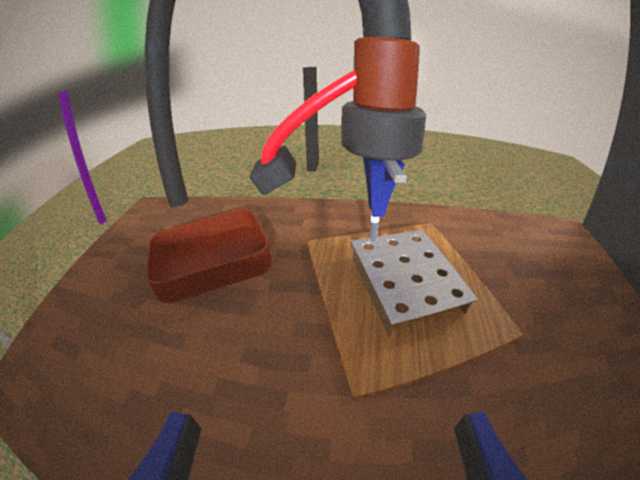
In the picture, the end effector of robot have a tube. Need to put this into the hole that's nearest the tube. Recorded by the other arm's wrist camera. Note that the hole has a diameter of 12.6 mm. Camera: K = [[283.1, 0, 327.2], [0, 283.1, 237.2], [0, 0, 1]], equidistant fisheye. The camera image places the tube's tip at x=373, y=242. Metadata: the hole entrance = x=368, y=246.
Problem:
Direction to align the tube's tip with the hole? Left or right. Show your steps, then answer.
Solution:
Tip at x=373, y=242, hole at x=368, y=246
Gap along the axis ≈ 8.0 mm
Pushed straight in, it lands at x=372, y=247
Its miss has a component of 4.5 px right
Scale that way ≈ 0.86 px/mm
Offset = 4.5 / 0.86 = 5.2 mm
Answer: left
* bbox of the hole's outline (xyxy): [362, 243, 373, 249]
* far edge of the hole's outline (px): x=368, y=243
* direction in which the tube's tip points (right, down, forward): [0.04, 0.82, 0.57]
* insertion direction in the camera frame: [0.01, 0.81, 0.59]
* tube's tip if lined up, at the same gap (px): x=368, y=240
